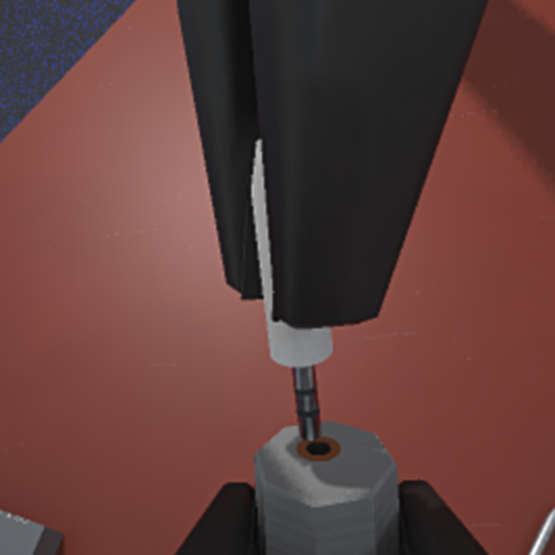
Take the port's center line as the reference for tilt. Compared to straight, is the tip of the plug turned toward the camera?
No

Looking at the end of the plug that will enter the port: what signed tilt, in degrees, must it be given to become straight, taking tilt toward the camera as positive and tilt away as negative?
5°

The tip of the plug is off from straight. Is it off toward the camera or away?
away

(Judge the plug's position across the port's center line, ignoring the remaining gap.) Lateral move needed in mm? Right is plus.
1.1 mm

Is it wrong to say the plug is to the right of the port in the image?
Yes

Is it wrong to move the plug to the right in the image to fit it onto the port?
No

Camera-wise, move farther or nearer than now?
Farther

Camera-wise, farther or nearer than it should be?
Nearer

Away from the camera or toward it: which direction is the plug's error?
Toward the camera.

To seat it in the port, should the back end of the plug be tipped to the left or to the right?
right

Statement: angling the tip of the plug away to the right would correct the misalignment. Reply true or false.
false
